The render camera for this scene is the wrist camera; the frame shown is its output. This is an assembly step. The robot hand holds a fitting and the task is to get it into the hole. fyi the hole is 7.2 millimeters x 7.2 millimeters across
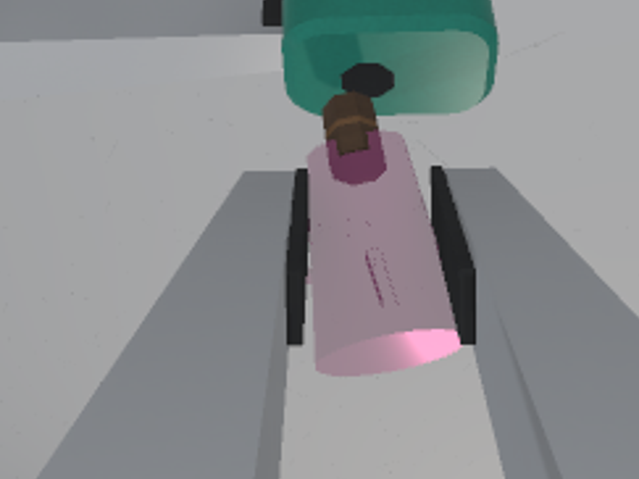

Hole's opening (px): [367, 80]
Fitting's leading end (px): [348, 109]
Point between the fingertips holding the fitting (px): [369, 196]
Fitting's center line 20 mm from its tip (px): [370, 236]
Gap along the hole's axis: 3.0 mm
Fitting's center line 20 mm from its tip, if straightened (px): [352, 242]
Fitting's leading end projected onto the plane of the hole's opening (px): [347, 92]
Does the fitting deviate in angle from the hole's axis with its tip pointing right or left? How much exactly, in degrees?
Left, 6 degrees
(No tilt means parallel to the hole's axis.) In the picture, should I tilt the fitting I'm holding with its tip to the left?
No
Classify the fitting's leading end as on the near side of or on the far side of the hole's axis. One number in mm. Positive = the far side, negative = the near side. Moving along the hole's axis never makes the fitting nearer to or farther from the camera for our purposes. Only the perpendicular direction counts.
+2.2
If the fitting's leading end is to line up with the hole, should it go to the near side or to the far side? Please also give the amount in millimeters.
Near side, 2.2 mm
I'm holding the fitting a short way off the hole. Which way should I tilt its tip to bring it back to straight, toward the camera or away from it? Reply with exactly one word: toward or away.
toward
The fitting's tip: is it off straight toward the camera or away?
Away, by 3°.
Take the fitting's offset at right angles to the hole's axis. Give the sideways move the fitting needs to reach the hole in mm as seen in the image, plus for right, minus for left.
+2.8 mm
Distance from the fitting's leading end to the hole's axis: 3.6 mm
